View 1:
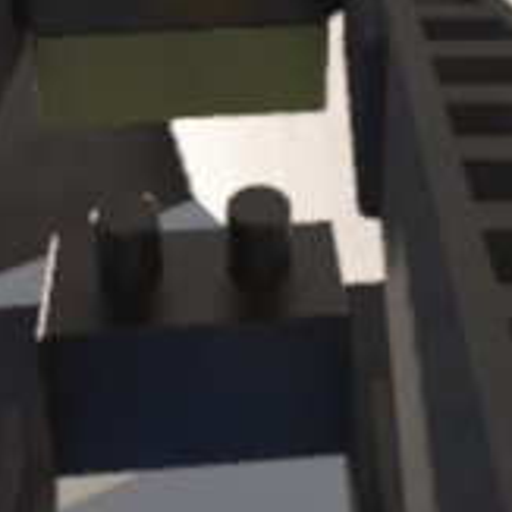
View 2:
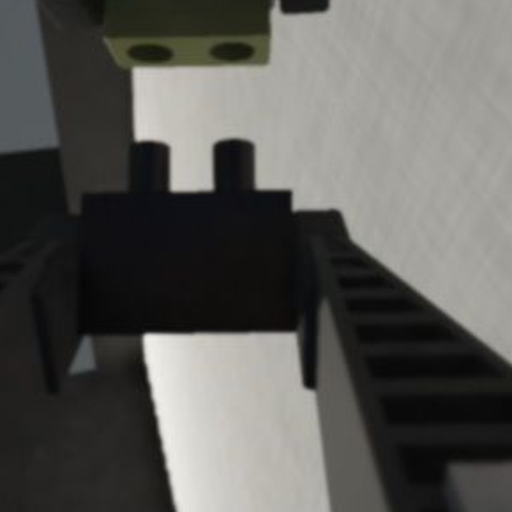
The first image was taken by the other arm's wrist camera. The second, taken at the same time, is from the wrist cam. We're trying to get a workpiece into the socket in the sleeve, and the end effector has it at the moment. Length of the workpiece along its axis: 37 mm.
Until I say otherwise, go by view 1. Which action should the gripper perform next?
It's lined up and straight, so slide it straight in.

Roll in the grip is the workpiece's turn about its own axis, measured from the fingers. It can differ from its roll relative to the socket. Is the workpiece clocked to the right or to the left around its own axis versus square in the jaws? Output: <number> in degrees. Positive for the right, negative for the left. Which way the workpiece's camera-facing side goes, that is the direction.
0

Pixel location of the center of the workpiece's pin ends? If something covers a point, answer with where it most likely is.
[192, 207]

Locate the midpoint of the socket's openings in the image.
[185, 81]

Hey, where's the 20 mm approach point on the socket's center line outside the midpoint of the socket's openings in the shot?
[191, 212]

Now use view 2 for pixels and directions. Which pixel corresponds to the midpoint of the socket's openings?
[191, 53]

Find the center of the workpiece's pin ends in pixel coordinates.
[191, 143]

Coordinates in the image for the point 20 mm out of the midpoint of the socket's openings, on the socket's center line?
[191, 147]

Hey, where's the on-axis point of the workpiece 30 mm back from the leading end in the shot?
[191, 296]

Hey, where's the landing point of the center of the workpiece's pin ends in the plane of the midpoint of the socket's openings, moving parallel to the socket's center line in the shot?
[191, 52]

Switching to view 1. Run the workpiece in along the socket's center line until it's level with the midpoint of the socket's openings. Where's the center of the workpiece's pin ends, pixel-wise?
[186, 81]
